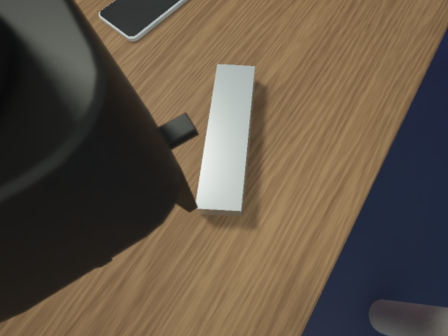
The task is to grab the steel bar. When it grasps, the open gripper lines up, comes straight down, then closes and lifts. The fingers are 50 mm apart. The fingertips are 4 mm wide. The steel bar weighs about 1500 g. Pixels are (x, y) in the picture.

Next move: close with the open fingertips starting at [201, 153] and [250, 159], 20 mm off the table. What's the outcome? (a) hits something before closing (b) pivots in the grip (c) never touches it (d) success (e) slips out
b
